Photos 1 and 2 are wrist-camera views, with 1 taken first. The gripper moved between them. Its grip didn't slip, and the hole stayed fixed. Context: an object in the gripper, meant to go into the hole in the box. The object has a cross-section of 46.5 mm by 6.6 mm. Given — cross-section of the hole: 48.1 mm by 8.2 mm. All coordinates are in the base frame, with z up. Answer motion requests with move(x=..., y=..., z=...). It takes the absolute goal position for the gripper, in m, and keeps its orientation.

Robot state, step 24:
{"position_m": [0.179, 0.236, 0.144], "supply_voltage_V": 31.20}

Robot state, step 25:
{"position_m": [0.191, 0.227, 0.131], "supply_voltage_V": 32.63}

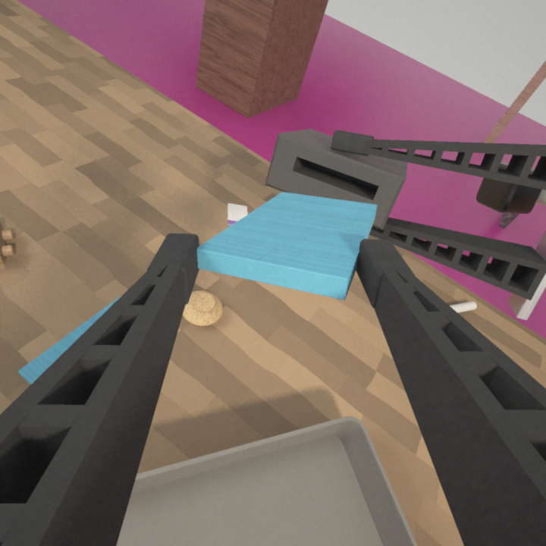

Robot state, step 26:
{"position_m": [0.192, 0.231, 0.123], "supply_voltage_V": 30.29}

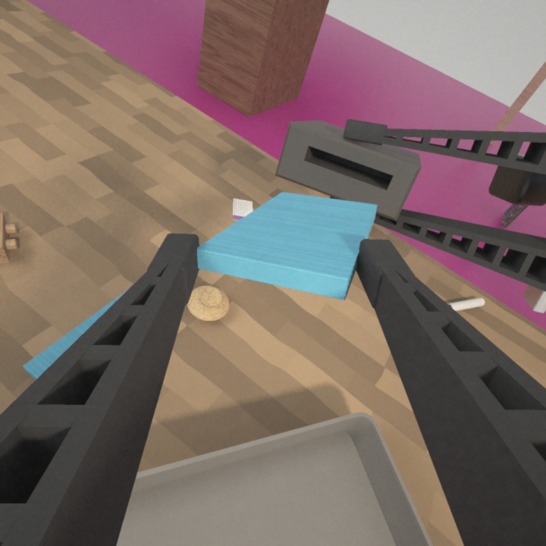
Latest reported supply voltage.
30.29 V
